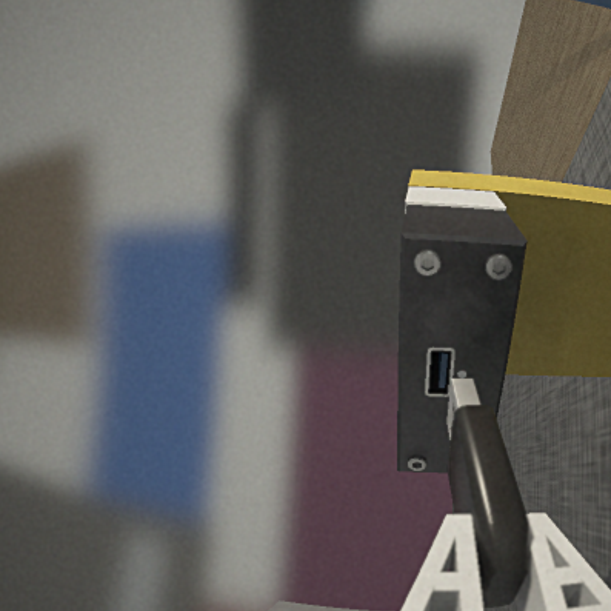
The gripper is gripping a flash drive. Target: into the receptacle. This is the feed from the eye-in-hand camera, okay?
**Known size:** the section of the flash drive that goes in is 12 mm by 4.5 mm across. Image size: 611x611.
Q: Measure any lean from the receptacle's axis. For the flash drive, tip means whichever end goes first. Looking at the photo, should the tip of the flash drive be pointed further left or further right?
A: It should be pointed further right.

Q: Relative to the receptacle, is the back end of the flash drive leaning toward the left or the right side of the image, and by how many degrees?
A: Toward the right side, 5 degrees

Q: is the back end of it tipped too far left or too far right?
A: right

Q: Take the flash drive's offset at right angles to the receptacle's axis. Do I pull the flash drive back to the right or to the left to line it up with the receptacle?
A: left
